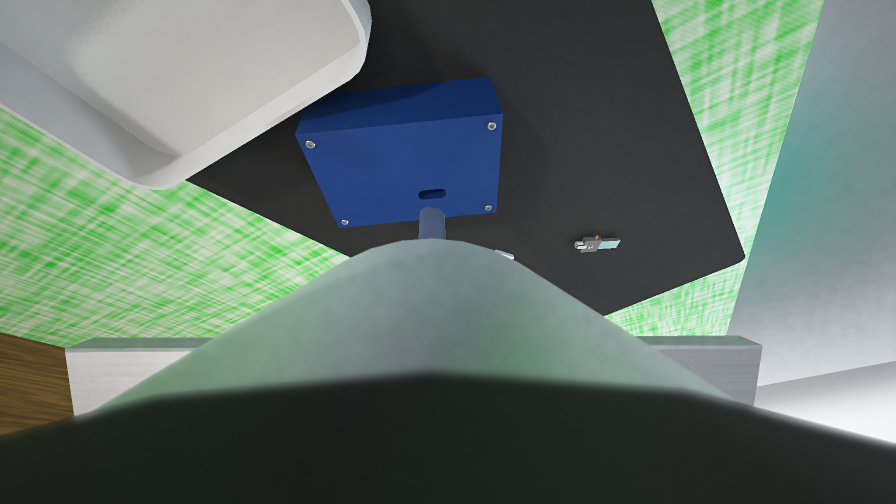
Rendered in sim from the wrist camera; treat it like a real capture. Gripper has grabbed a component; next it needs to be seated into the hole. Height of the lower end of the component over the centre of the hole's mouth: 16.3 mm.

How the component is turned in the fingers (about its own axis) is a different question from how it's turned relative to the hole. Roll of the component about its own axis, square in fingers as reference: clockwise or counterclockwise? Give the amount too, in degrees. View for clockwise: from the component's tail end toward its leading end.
clockwise, 10 degrees

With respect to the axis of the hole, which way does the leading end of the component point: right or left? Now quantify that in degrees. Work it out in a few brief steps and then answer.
Leading end at (432, 209)
20 mm back along its center line: (432, 233)
If it were straight, that would be at (434, 235)
The difference has a component of 1.8 px left
At about 1.94 px/mm, that's 1.8 / 1.94 = 0.9 mm
Its tail end leans asin(0.9 / 20) = 3° that way, so its leading end points right
Final answer: right, 3 degrees

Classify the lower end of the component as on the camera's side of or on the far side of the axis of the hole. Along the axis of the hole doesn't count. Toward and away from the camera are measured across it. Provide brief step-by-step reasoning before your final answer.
Leading end at (432, 209), hole at (432, 194)
Gap along the axis ≈ 16.3 mm
Pushed straight in, it lands at (431, 189)
Its miss has a component of 4.5 px towards the camera
Scale that way ≈ 1.3 px/mm
Offset = 4.5 / 1.3 = 3.5 mm
Final answer: camera's side

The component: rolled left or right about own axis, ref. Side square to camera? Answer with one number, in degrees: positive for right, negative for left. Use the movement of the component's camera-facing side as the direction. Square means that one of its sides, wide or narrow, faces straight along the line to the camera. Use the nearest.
10

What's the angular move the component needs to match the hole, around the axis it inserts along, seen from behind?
16 degrees counterclockwise

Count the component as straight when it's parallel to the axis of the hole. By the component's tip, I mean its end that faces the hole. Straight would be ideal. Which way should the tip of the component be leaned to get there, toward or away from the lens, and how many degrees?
Toward the lens, 6°

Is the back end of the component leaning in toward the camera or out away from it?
toward
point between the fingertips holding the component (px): (431, 293)
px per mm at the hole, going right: 1.7
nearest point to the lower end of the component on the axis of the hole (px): (433, 213)
